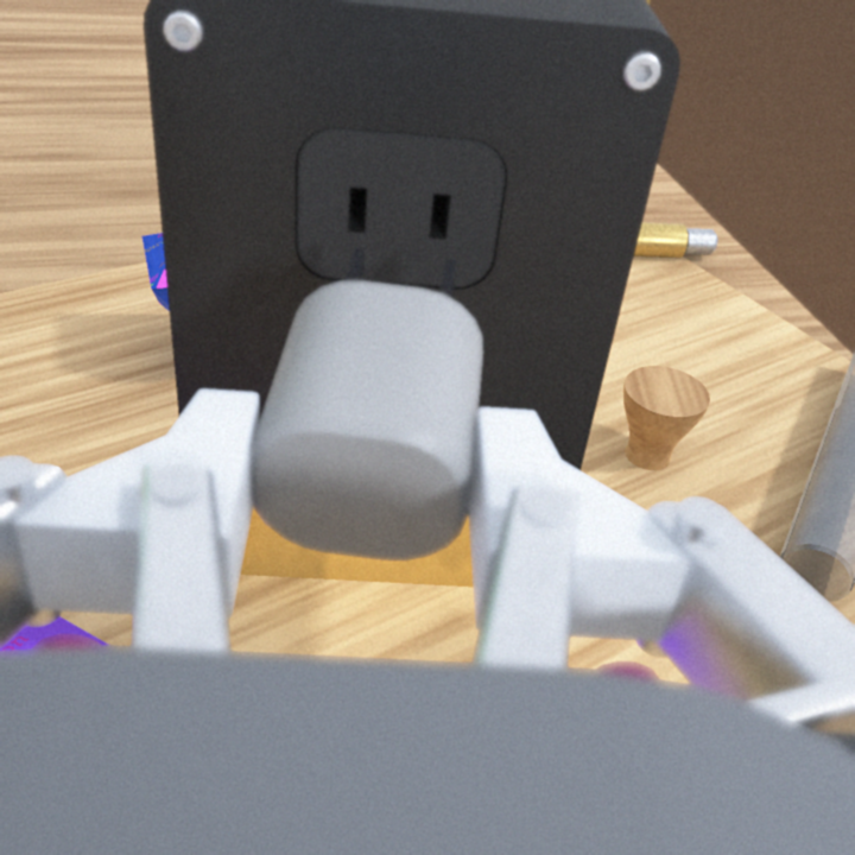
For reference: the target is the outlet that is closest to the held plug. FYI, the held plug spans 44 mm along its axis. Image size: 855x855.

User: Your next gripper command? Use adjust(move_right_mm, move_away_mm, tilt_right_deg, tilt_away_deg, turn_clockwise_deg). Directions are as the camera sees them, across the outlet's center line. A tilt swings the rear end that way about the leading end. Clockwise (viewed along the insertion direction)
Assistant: adjust(-0.9, -0.5, 6, -4, 0)

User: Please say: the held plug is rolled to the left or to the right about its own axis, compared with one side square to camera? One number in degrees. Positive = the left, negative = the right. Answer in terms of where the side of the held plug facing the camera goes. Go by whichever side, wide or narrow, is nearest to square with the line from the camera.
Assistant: +6

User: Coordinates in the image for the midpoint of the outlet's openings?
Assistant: (398, 213)

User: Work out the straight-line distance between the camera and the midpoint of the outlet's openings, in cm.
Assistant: 15.2 cm

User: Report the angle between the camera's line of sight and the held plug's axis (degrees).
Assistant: 34 degrees

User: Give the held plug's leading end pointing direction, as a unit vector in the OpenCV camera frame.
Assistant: [0.09, -0.67, 0.74]

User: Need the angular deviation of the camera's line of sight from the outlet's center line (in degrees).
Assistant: 26 degrees

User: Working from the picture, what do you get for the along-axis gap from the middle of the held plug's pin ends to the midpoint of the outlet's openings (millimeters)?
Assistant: 17 mm

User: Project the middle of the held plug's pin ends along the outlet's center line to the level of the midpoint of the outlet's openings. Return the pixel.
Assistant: (404, 216)
